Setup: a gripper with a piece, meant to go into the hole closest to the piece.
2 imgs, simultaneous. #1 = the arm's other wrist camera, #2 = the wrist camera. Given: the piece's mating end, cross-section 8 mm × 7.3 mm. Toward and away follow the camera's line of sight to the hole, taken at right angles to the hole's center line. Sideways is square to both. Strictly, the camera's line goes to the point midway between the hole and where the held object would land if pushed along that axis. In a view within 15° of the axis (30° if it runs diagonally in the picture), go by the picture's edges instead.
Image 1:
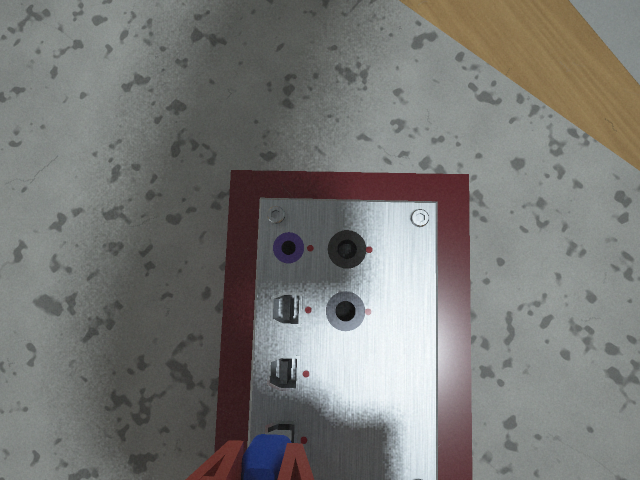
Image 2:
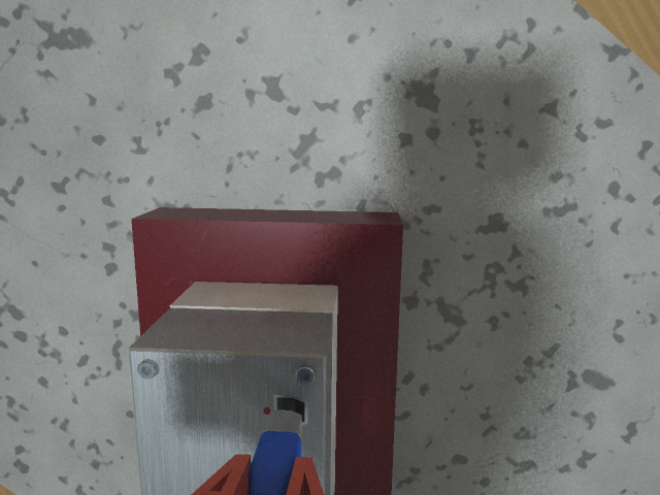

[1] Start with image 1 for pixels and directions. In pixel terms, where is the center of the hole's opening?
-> (280, 439)

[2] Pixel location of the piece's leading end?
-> (277, 444)

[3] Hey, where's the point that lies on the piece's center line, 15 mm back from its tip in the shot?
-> (269, 463)

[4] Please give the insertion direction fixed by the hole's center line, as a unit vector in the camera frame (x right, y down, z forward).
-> [0.04, 0.14, 0.99]

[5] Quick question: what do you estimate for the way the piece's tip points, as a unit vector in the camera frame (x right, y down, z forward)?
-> [0.04, 0.14, 0.99]

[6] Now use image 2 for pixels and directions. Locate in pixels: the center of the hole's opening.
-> (290, 411)

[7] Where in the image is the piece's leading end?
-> (288, 423)

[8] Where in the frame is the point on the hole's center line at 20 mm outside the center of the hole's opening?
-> (279, 458)

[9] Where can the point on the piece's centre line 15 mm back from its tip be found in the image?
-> (278, 460)

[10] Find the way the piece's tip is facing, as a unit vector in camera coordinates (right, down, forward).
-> [0.06, -0.22, 0.97]

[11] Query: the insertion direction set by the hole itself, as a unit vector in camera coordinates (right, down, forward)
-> [0.05, -0.22, 0.97]

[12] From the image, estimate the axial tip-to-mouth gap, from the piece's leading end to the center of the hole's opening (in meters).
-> 0.0056

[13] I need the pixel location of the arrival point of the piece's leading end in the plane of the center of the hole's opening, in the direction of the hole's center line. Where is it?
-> (291, 411)

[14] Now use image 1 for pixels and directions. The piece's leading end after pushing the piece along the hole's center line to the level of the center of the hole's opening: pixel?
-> (280, 439)
